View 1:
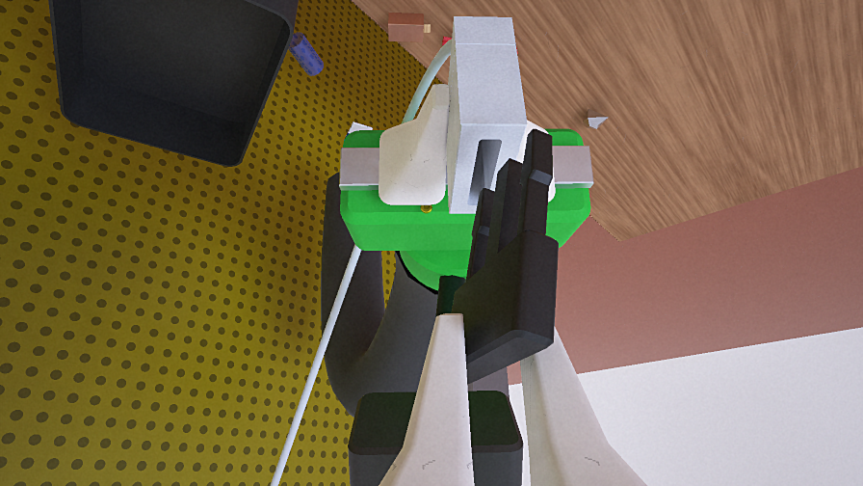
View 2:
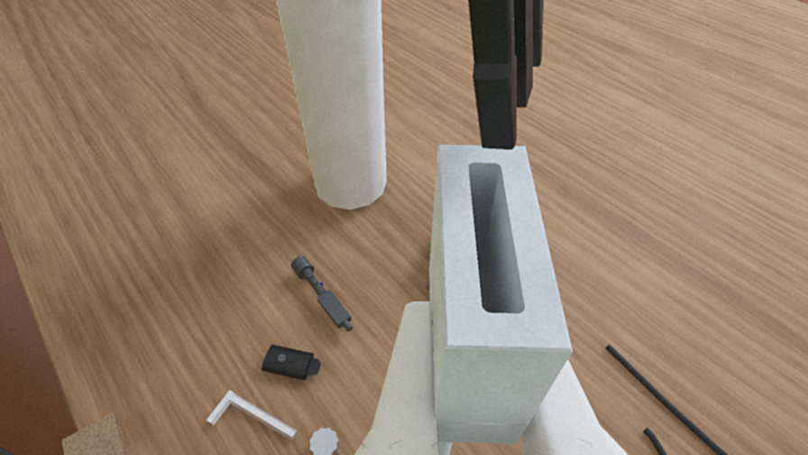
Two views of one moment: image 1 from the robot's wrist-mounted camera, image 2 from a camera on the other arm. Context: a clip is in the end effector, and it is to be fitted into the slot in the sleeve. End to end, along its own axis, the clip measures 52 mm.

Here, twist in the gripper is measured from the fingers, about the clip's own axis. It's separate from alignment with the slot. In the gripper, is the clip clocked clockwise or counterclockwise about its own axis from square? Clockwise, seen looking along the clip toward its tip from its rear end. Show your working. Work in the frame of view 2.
Across its tip, its midline runs from (499, 98) to (529, 99)
Square in the fingers, that would run from (499, 101) to (529, 96)
So it's rolled about 20° clockwise
=> Clockwise
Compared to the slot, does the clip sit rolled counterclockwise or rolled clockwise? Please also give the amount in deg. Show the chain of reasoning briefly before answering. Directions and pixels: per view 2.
Across its tip, its midline runs from (499, 98) to (529, 99)
Matched to the slot, that would run from (499, 101) to (529, 96)
So it's rolled about 18° clockwise
=> 18° clockwise
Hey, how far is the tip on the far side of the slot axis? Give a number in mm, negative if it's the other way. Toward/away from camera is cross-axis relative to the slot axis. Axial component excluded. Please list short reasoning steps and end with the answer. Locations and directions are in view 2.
View 2: tip at (514, 99), slot at (492, 227)
View 1: tip at (512, 167), slot at (483, 175)
Let g be the gap along the axis, d the offset away from view 2's camera, and s the offset to the right in view 2
s ≈ -1.0 mm
In view 2 it looks 23.3 mm out along the axis: 0.67 g + 0.74 d + 0.01 s = 23.3
In view 1 it looks -1.3 mm out along the axis: 0.81 g - 0.53 d + 0.24 s = -1.3
Solving: g = 12.1 mm, d = 20.5 mm
=> 20.5
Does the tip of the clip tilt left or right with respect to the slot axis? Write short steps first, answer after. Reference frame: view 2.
Tip at (514, 99)
10 mm back along its center line: (513, 45)
If it were straight, that would be at (525, 45)
The difference has a component of 12.5 px left
At about 6.21 px/mm, that's 12.5 / 6.21 = 2.0 mm
Its rear end leans asin(2.0 / 10) = 12° that way, so its tip points right
=> Right
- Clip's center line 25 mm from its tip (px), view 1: (502, 251)
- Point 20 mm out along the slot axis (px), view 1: (487, 233)
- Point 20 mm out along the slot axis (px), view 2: (514, 131)
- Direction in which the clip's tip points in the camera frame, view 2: [0.19, 0.68, 0.70]
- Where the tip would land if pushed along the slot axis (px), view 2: (503, 151)
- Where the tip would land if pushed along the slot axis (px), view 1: (508, 130)
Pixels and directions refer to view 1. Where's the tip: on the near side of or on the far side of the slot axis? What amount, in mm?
18.8 mm to the near side
